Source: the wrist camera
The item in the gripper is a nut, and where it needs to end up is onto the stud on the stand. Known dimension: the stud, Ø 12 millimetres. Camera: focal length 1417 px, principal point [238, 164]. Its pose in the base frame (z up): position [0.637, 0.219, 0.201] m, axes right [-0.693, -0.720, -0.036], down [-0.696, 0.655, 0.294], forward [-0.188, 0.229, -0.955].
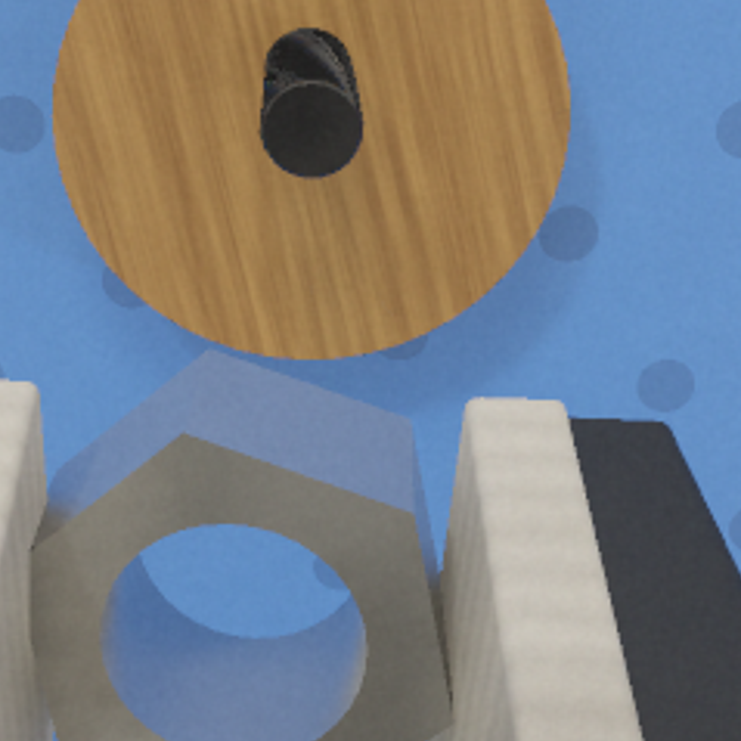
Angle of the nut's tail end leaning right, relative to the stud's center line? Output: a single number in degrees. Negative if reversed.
-3.7

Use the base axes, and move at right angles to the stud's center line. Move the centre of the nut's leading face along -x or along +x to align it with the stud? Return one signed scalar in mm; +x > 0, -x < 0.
-4

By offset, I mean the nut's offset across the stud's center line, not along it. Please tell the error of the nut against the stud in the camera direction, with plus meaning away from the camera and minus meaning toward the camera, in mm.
-2 mm

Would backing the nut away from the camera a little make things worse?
No

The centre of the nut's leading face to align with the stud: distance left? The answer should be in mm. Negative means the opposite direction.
-4

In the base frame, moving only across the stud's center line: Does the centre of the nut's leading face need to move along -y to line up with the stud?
Yes

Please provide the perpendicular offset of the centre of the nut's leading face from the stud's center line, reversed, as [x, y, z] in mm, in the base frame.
[-4.3, -2.0, 0.0]

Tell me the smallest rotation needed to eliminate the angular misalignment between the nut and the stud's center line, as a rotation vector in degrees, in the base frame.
[1, -4, 0]
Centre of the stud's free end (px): [311, 130]
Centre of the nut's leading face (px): [251, 534]
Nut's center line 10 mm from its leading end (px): [232, 642]
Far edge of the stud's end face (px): [311, 179]
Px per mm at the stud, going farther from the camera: 8.5
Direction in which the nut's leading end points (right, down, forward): [0.10, -0.26, 0.96]
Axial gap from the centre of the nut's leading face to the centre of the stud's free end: 87 mm
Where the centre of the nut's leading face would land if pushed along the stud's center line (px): [272, 115]
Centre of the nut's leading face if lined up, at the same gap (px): [332, 564]
